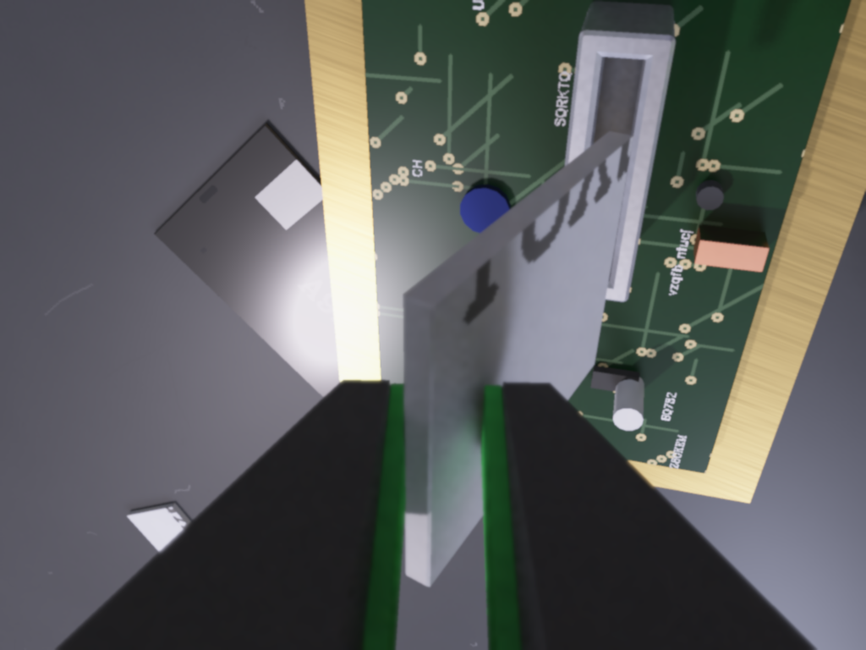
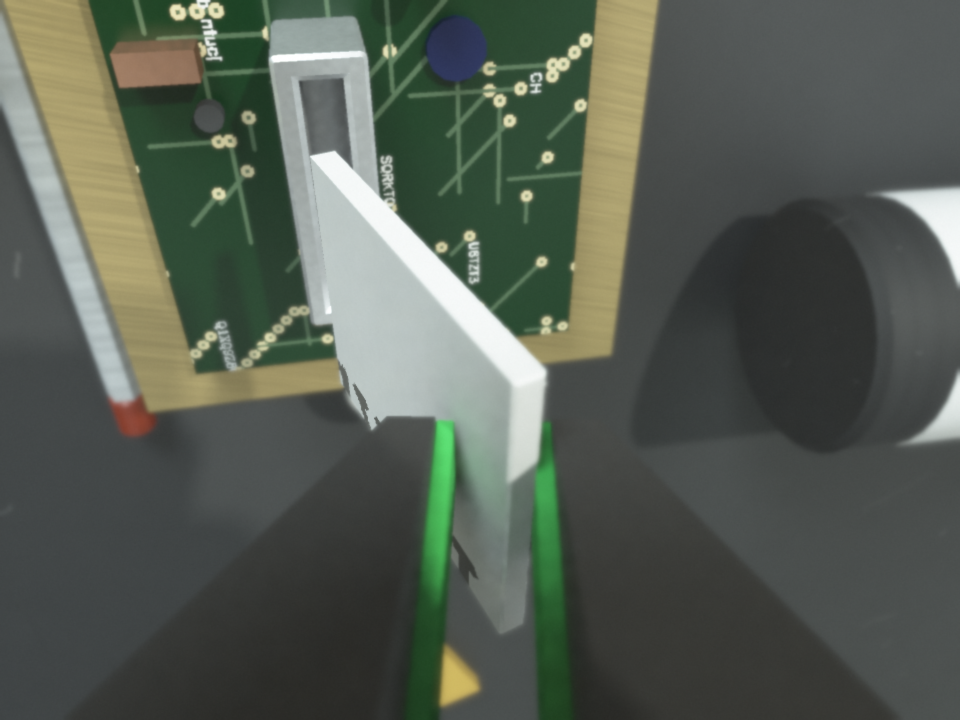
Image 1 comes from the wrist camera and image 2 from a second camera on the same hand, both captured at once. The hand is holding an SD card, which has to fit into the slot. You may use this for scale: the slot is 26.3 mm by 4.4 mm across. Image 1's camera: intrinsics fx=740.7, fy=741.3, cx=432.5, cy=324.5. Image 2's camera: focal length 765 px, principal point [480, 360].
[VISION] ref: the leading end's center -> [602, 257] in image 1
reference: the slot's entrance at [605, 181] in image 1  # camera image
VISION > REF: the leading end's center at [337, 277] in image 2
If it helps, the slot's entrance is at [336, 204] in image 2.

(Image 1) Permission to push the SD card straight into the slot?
No. Swing the SD card's tail end 18° to the right, pivoting on its leading end. Then push it straight in.
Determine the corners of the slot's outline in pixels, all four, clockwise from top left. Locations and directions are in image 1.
[601, 58], [645, 61], [609, 284], [572, 279]
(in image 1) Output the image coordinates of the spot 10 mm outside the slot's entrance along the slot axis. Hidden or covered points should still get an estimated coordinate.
[599, 221]
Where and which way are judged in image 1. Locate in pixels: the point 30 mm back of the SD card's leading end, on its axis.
[433, 443]
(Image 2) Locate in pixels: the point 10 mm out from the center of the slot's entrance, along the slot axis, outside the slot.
[341, 250]
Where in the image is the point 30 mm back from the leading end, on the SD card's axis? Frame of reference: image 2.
[504, 502]
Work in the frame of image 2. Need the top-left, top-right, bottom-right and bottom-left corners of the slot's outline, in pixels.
[298, 82], [343, 79], [367, 304], [330, 308]
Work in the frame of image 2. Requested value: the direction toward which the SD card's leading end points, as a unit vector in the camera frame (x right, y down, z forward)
[-0.49, -0.56, 0.68]
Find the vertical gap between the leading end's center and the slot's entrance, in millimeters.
16 mm
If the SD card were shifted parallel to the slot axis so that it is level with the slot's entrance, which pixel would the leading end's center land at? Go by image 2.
[329, 200]
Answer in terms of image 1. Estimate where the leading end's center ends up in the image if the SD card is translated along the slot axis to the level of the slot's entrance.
[611, 186]
